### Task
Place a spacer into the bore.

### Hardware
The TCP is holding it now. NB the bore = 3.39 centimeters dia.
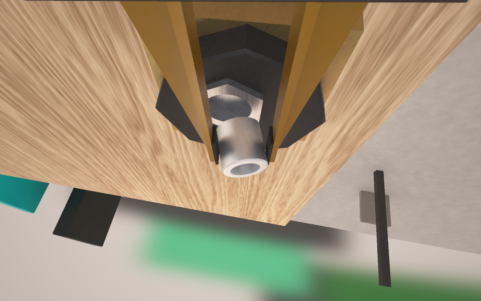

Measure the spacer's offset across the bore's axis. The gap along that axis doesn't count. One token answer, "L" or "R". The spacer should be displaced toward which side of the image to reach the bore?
L
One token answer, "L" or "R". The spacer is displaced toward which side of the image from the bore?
R
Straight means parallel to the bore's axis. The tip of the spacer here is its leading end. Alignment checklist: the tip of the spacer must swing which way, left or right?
right
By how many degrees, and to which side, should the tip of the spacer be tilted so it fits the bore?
13° to the right
